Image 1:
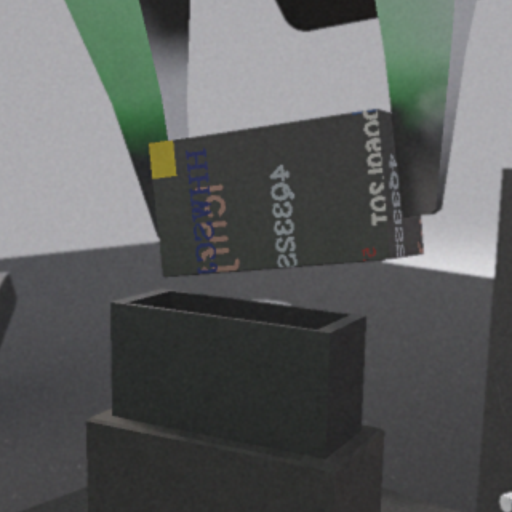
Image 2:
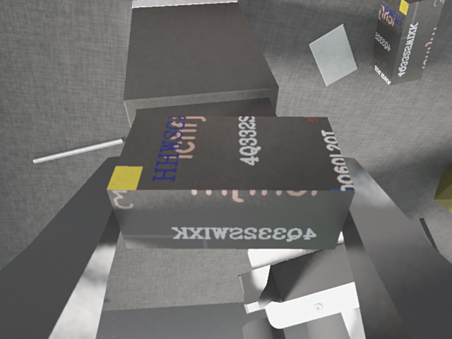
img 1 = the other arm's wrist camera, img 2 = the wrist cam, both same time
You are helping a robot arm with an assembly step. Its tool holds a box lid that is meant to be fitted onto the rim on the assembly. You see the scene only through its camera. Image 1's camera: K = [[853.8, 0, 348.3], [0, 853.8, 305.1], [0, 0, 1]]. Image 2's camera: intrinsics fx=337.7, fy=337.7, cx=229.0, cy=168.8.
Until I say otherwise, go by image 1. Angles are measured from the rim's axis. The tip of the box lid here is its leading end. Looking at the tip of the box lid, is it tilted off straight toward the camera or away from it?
Toward
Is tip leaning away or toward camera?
toward
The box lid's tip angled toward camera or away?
toward
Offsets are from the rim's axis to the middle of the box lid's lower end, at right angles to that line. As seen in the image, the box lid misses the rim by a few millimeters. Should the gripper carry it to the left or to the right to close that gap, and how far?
To the left, 11 mm
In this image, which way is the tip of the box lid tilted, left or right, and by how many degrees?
Right, 7 degrees
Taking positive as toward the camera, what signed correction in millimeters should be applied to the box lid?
+11 mm
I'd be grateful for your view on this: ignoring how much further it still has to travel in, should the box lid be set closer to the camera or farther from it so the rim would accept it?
closer
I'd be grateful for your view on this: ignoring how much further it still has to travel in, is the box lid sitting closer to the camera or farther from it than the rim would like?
farther
